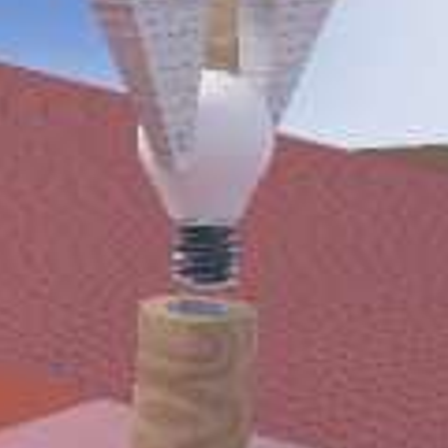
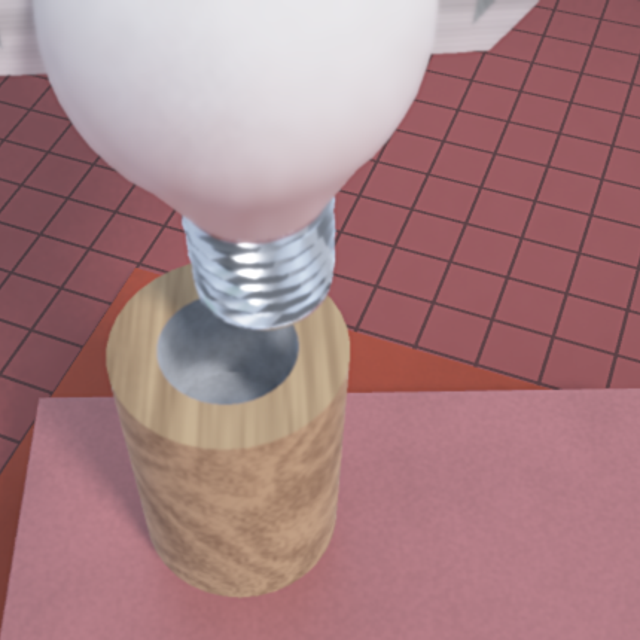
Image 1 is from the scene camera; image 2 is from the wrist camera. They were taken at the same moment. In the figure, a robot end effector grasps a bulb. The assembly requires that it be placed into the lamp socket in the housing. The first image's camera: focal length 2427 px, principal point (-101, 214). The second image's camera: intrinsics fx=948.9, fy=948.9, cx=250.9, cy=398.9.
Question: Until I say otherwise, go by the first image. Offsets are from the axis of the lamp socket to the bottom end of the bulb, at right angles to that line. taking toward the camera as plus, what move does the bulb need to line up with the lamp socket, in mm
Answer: -5 mm
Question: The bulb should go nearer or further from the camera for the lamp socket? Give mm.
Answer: Further, 5 mm.
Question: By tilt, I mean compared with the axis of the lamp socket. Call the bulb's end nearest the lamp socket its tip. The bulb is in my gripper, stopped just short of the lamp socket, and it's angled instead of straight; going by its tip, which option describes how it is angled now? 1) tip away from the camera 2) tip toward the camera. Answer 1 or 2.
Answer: 2
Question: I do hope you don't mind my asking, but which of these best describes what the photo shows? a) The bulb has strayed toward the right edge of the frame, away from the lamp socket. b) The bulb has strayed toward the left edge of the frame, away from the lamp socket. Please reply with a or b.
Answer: a
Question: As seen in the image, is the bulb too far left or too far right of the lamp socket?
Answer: Too far right
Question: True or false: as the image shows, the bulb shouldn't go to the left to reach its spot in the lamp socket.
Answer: False
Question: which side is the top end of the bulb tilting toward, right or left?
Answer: left
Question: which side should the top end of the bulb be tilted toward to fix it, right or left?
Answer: right
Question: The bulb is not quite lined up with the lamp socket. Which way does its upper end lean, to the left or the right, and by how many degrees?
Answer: To the left, 3.2°
